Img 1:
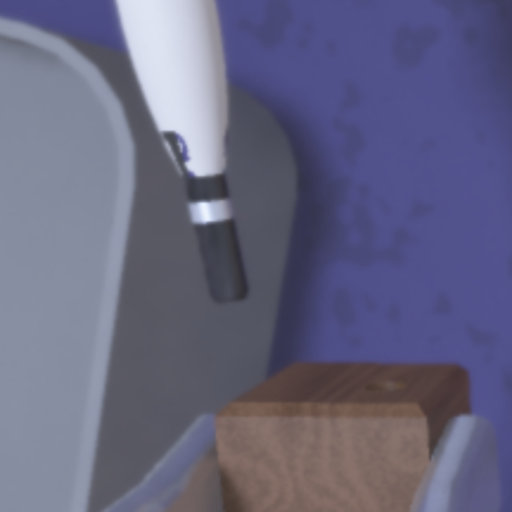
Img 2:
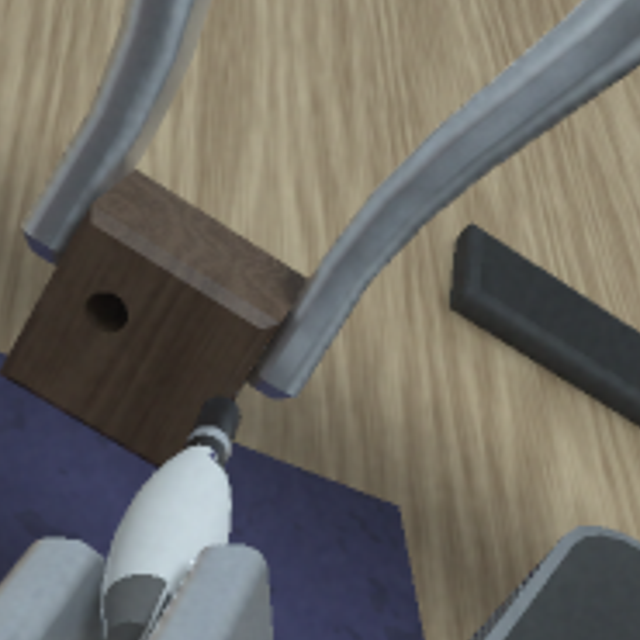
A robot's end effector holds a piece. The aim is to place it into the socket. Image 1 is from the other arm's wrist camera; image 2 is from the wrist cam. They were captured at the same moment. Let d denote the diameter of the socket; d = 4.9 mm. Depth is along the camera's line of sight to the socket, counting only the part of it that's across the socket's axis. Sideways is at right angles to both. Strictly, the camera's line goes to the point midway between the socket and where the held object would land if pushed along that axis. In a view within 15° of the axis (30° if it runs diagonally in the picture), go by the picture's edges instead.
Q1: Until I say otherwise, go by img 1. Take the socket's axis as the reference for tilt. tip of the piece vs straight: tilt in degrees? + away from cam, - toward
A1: +2°

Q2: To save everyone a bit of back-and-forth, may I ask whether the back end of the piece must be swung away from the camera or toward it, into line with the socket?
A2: Away

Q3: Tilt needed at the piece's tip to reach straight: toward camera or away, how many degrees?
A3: Toward, 2°

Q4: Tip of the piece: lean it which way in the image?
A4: Left

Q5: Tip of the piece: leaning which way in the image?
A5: Right

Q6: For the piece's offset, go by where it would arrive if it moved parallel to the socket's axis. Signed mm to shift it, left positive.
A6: -16.5 mm

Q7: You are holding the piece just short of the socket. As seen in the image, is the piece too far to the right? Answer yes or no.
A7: No
